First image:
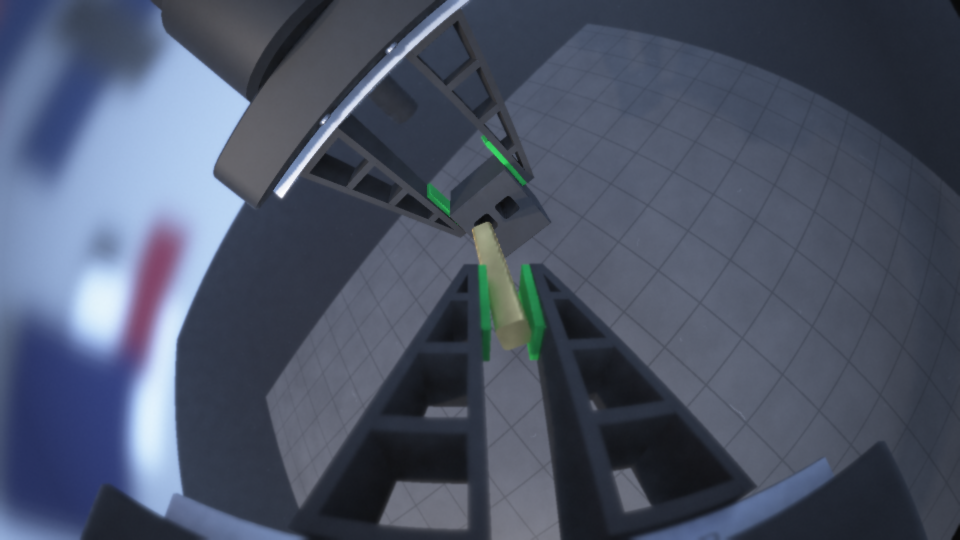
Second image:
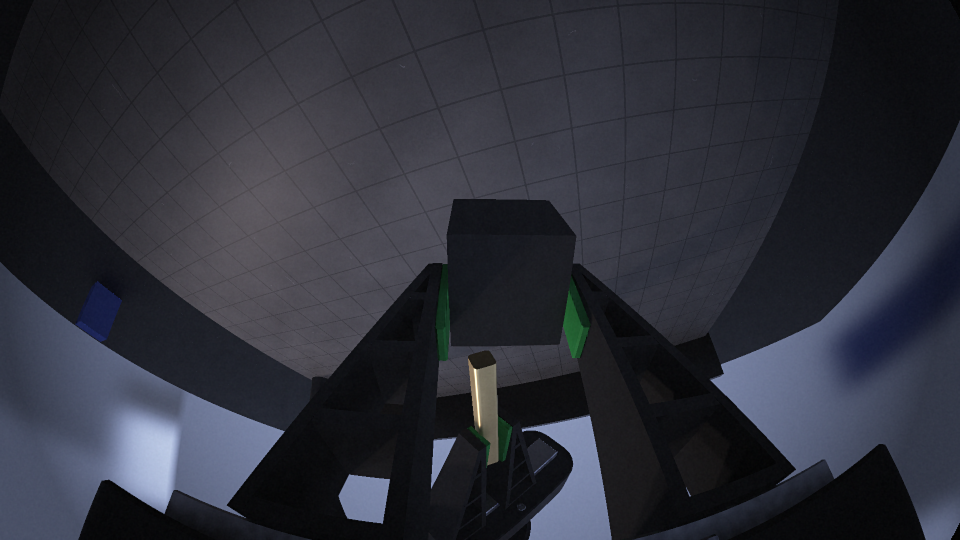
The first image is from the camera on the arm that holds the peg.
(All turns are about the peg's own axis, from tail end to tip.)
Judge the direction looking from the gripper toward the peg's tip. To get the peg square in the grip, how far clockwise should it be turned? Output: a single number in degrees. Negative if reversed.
22
